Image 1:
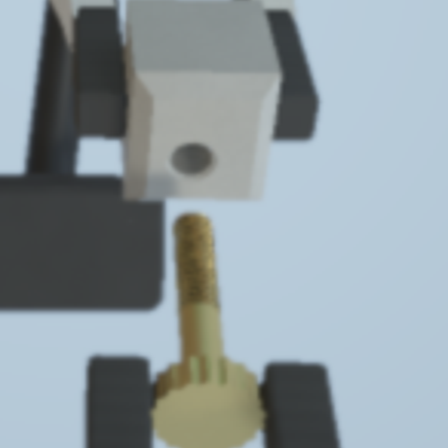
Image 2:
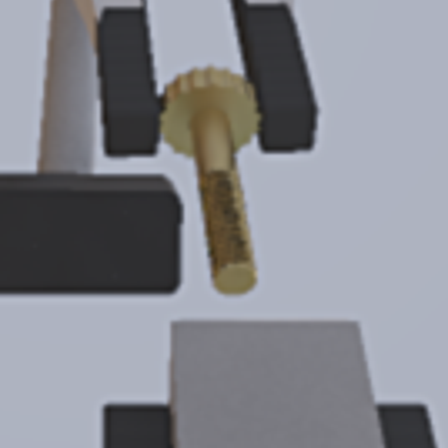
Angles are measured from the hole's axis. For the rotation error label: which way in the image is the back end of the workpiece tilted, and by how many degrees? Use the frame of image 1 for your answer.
Left, 3°
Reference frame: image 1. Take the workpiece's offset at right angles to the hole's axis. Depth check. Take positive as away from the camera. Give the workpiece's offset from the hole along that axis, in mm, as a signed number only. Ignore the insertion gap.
+2.9
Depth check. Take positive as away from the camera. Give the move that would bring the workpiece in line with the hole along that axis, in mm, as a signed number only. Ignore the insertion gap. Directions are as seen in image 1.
-2.9
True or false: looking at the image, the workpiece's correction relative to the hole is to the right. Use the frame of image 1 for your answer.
True
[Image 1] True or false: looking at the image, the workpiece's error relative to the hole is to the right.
False
